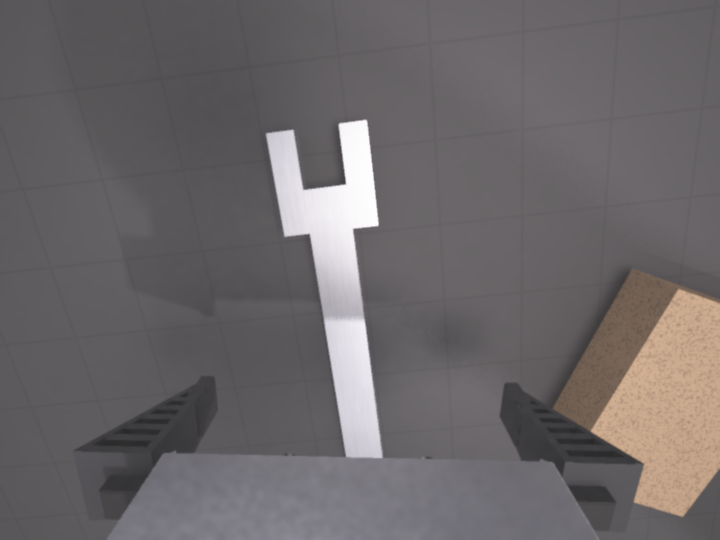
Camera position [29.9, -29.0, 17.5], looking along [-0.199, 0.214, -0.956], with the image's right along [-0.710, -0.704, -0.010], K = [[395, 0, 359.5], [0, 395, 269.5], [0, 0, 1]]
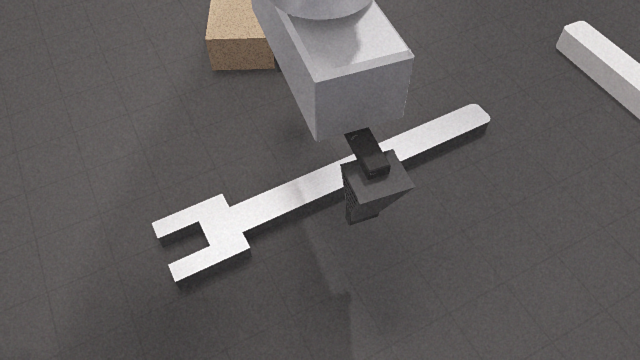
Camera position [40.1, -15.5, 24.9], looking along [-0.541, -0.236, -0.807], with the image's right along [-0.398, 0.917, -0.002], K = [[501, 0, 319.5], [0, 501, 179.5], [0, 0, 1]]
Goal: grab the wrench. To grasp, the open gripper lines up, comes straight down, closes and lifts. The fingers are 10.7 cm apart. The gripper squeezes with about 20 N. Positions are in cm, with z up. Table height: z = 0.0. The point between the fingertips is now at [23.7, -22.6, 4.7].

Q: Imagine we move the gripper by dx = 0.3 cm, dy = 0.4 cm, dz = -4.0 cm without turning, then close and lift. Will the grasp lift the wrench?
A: Yes

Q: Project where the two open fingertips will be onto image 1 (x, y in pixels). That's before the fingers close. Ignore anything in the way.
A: [237, 345] and [462, 350]
